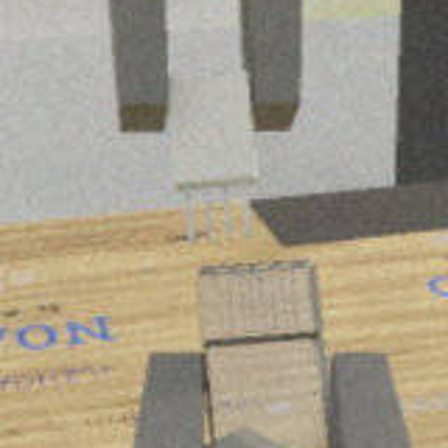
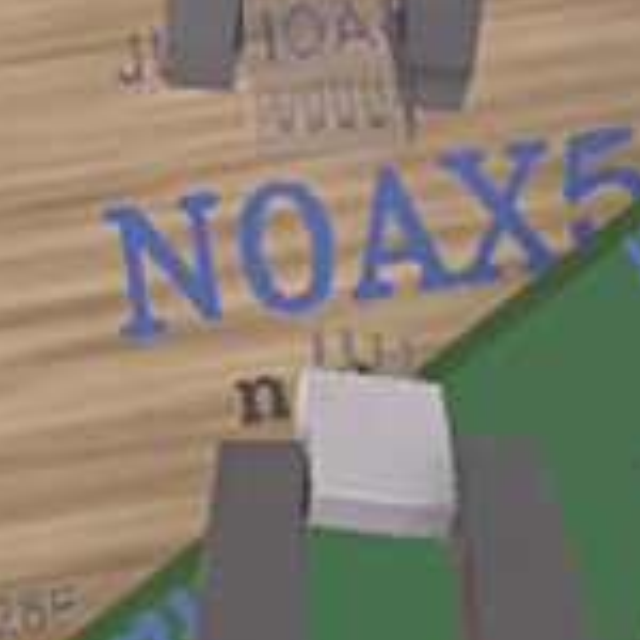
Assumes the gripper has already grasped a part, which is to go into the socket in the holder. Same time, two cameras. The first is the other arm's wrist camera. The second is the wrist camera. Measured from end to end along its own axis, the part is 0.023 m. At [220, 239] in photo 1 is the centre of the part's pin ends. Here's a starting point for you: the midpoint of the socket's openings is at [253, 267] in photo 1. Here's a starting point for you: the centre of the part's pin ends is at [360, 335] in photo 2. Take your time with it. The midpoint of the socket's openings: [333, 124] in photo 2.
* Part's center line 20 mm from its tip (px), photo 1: [209, 98]
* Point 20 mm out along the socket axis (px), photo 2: [355, 252]
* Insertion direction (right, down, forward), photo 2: [-0.05, -0.48, 0.87]
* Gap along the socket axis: 8 mm
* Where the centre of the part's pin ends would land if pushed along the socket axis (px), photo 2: [352, 285]
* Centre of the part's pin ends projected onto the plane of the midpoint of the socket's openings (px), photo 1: [225, 295]

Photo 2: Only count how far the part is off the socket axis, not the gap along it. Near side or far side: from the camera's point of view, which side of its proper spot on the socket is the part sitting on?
Far side

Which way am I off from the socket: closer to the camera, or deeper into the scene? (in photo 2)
Deeper into the scene.

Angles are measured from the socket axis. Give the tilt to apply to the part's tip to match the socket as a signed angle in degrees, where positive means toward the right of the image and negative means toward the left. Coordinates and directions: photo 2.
-2°

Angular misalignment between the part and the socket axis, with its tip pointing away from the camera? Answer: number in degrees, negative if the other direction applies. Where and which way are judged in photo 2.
-1

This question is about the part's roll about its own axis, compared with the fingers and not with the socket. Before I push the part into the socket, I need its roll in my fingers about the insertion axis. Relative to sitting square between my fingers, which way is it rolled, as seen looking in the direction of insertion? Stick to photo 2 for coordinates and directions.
Clockwise

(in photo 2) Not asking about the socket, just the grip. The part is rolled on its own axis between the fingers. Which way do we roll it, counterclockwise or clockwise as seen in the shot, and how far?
Counterclockwise, 11°

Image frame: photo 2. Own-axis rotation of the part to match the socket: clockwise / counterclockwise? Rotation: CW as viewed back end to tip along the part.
Counterclockwise

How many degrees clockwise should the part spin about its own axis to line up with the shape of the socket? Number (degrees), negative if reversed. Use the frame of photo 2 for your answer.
-11
